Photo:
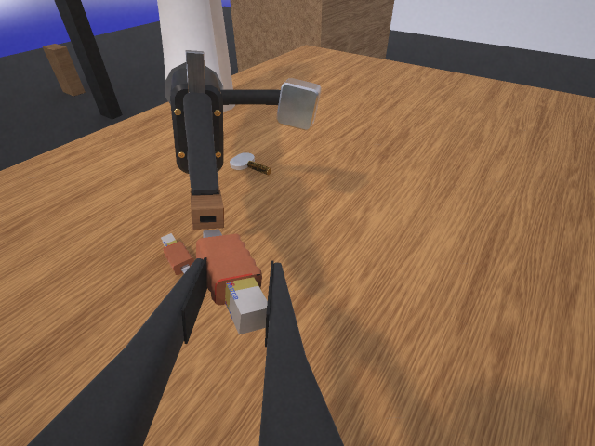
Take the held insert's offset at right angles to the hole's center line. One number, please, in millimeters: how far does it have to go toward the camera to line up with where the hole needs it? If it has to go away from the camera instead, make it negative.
+1.3 mm
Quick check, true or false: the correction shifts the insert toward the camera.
True
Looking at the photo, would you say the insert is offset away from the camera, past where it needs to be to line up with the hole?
Yes
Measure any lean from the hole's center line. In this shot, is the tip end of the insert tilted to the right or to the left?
It's tilted to the left.
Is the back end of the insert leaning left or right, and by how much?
Right, 11°
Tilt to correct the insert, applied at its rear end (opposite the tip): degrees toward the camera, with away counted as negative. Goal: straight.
3°
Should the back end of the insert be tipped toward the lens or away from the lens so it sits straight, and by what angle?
Toward the lens, 3°
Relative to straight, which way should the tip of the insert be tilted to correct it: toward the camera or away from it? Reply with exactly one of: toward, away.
away
